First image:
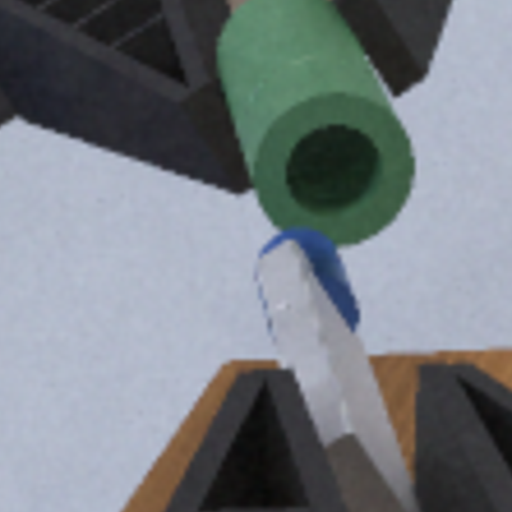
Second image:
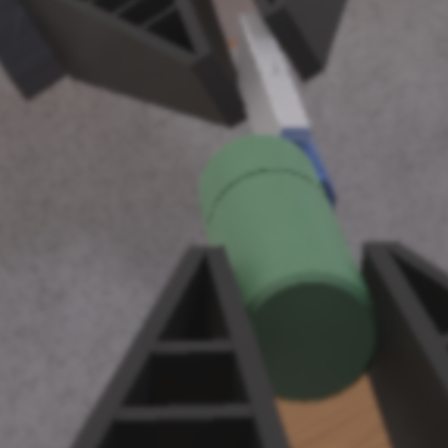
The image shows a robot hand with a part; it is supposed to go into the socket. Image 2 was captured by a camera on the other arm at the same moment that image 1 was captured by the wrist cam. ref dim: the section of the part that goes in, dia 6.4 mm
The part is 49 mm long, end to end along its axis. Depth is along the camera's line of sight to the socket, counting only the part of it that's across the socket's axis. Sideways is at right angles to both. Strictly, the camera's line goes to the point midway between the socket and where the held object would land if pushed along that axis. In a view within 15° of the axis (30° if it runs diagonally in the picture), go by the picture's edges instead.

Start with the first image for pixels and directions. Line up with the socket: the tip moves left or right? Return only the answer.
Right
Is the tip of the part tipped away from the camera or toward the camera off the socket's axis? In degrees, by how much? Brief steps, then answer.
Tip at (298, 268)
30 mm back along its center line: (338, 401)
If it were straight, that would be at (348, 420)
The difference has a component of 21.5 px toward the camera
At about 14.37 px/mm, that's 21.5 / 14.37 = 1.5 mm
Its tail end leans asin(1.5 / 30) = 3° that way, so its tip points away from the camera
Answer: 3° away
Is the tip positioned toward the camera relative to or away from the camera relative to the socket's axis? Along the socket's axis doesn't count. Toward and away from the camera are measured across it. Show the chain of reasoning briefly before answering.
The first image: tip at (298, 268), socket at (334, 171)
The second image: tip at (306, 202), socket at (258, 191)
Let g be the gap along the axis, d the offset away from the first image's camera, and s the offset to the right in the first image
s ≈ -4.9 mm
In the first image it looks 5.6 mm out along the axis: 0.31 g + 0.95 d + 0.04 s = 5.6
In the second image it looks -2.8 mm out along the axis: 0.37 g - 0.92 d + 0.11 s = -2.8
Solving: g = 5.0 mm, d = 4.5 mm
Answer: Away
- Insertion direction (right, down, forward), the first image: [0.00, -0.40, 0.92]
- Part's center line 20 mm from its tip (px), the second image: (281, 132)
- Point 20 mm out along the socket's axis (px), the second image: (237, 128)
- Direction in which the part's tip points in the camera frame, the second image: [0.04, 0.46, -0.89]
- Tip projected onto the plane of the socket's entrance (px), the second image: (313, 219)
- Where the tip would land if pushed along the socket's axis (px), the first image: (291, 246)
